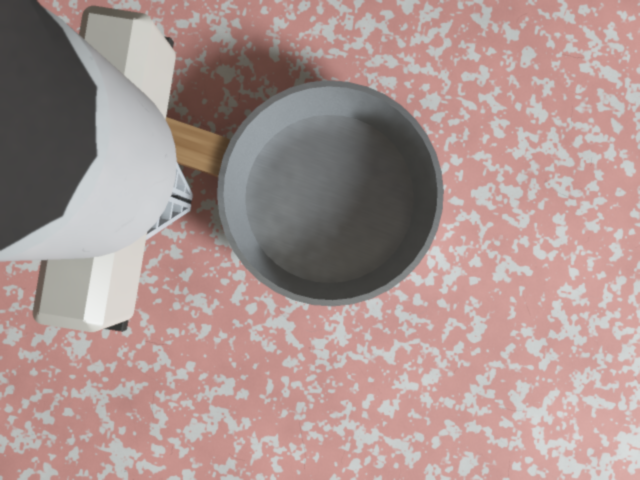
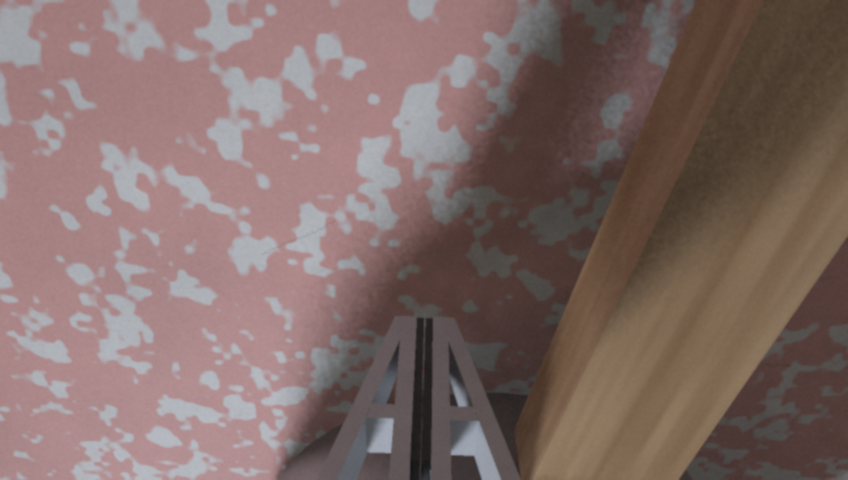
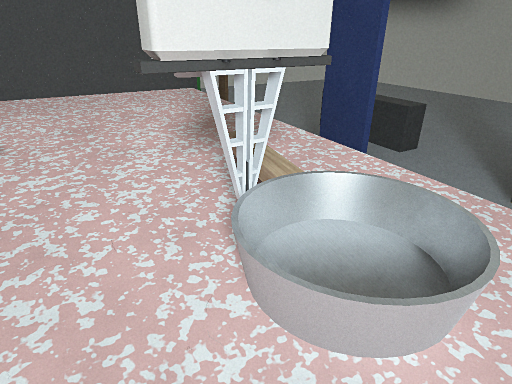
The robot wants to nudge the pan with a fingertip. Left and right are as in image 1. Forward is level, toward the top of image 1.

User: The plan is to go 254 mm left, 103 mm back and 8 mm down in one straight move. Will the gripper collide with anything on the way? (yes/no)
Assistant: no
